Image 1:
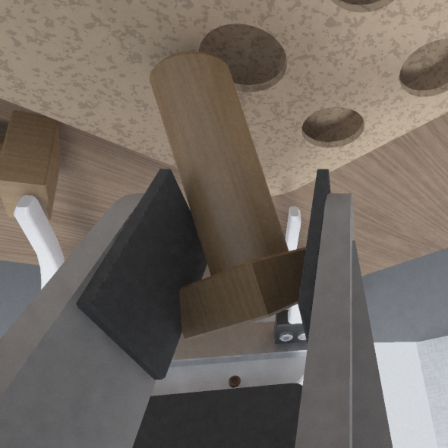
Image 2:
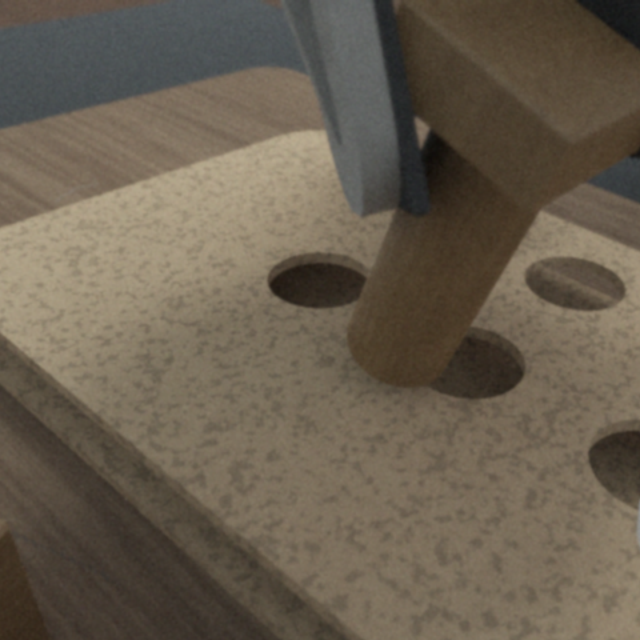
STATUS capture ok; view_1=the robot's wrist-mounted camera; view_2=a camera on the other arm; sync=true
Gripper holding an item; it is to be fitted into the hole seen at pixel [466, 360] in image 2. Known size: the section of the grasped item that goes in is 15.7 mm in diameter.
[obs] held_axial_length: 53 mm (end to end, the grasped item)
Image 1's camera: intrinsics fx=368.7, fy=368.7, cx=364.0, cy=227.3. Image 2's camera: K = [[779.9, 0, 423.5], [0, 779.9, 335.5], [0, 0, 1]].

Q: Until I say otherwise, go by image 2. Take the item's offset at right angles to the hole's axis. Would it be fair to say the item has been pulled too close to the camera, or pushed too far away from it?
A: pulled
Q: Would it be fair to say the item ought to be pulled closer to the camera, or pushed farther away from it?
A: pushed
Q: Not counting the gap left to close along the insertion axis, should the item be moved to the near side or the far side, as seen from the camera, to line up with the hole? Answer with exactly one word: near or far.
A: far
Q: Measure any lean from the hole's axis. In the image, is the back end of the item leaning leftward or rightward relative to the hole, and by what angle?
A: Rightward, 16°
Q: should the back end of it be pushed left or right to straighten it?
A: left
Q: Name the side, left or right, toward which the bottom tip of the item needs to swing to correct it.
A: right
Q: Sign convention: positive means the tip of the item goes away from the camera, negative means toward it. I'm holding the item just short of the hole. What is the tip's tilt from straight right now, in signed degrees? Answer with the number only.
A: 14
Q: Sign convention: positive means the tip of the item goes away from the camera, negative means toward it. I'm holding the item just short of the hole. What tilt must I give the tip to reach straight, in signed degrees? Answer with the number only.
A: -14
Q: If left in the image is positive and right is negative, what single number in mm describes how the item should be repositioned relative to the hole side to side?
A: -11.0 mm
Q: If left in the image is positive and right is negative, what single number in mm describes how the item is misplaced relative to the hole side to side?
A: +11.0 mm
